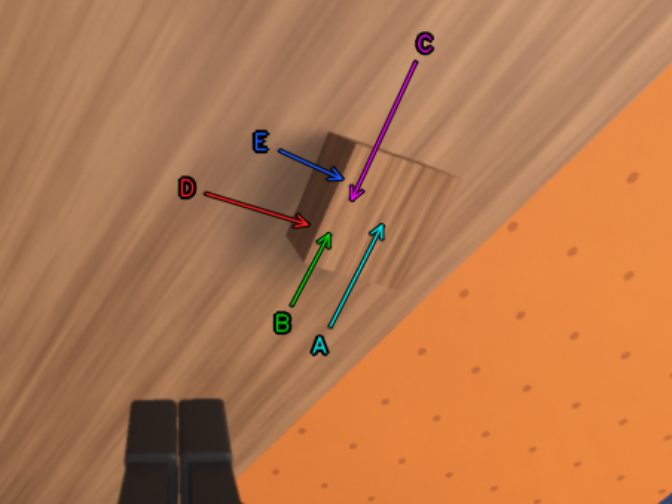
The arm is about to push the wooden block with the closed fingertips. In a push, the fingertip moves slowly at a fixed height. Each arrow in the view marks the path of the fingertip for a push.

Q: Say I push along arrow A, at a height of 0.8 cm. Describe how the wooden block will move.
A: It slides, and turns counterclockwise by about 20° (seen from above).
